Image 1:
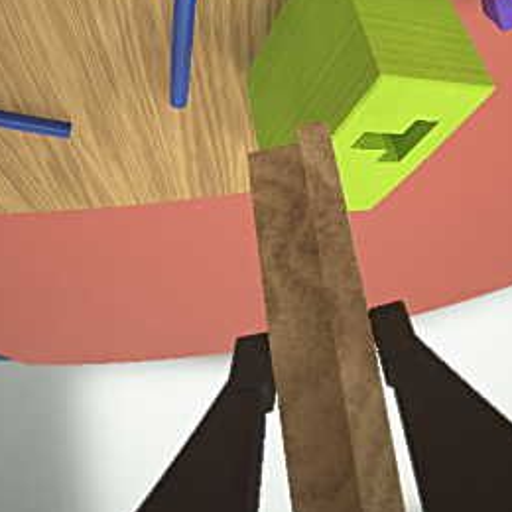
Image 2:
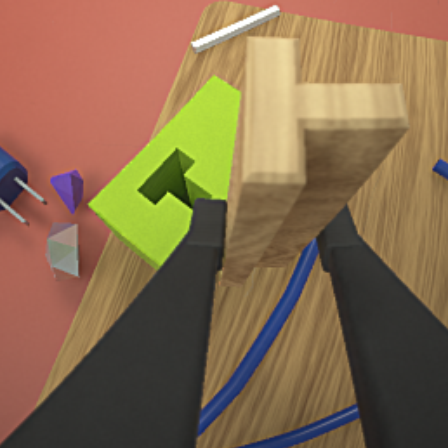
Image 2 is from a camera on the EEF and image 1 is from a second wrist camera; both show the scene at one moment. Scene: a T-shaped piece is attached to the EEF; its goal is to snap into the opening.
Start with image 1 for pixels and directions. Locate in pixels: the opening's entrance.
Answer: (389, 141)
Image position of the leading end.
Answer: (290, 148)
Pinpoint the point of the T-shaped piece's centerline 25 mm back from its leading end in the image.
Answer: (308, 254)
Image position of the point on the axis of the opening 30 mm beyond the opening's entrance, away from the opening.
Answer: (422, 243)
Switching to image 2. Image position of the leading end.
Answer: (253, 258)
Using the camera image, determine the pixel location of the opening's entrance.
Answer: (180, 186)
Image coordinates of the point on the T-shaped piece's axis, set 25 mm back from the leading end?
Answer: (261, 241)
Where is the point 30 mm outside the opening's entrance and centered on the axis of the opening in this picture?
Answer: (171, 152)
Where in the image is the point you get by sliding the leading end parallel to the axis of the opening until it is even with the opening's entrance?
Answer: (251, 262)
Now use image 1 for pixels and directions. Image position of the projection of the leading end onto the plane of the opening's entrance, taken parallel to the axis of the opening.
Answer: (284, 119)
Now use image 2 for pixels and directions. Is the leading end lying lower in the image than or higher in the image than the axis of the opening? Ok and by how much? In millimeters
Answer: 26.4 mm lower
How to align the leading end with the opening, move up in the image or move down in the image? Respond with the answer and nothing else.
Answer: Up
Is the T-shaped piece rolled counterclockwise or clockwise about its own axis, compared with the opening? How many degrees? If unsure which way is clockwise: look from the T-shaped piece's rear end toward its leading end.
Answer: 34° counterclockwise
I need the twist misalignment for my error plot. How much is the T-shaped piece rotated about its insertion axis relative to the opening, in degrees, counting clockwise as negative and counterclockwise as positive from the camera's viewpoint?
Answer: 34°
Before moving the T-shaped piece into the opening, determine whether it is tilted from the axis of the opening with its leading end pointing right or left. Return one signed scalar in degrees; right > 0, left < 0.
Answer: -2
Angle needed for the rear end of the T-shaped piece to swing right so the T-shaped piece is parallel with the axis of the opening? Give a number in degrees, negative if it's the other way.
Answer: -2
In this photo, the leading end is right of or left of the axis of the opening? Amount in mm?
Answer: 22.4 mm right
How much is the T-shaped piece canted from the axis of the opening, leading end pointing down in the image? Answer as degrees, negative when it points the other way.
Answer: -1
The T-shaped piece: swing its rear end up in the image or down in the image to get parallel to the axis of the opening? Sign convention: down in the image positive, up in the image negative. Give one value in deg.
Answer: -1
